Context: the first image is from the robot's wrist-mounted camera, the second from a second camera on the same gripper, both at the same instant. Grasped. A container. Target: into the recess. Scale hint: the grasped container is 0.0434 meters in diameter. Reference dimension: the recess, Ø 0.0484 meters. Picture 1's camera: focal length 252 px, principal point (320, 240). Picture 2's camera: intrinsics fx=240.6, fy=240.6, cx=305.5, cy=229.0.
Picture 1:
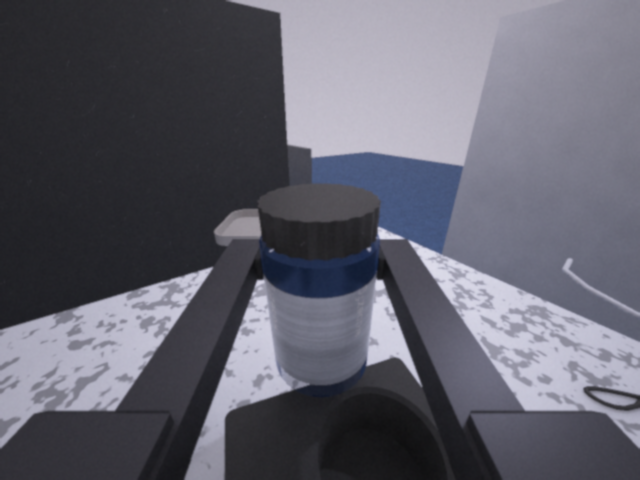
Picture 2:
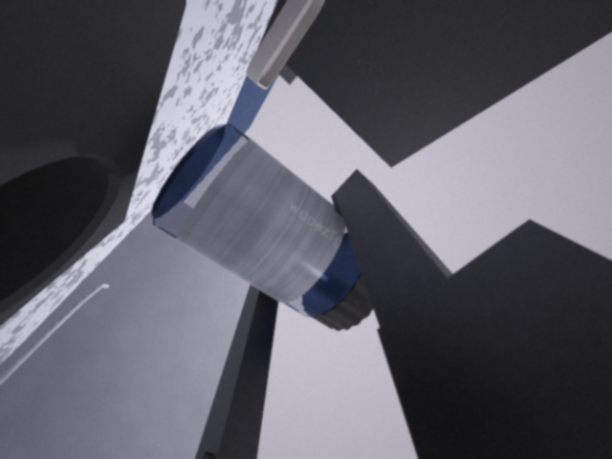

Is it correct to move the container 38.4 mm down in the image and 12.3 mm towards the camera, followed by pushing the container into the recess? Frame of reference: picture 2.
Yes. It's already straight, so go ahead.
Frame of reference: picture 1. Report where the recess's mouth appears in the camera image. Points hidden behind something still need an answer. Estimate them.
(380, 452)
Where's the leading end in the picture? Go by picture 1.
(321, 354)
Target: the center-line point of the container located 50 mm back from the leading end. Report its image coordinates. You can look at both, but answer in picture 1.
(320, 266)
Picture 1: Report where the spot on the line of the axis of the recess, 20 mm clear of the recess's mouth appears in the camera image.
(386, 422)
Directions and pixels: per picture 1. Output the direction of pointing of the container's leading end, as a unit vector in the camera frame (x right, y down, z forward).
[0.01, 0.89, 0.45]
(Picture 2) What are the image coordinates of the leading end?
(191, 172)
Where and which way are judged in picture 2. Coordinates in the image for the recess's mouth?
(35, 244)
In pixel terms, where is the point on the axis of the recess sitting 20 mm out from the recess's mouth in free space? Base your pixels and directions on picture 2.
(119, 286)
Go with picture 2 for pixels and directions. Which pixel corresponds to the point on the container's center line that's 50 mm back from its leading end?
(303, 250)
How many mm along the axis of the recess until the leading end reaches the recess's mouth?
13.3 mm
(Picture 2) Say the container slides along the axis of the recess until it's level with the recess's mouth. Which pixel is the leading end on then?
(154, 146)
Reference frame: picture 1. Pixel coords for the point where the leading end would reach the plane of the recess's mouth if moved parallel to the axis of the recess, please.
(321, 372)
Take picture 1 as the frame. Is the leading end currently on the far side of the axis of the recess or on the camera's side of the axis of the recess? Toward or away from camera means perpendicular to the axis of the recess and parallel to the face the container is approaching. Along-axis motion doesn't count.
Far side
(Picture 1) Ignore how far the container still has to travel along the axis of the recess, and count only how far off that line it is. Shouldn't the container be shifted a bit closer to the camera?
Yes
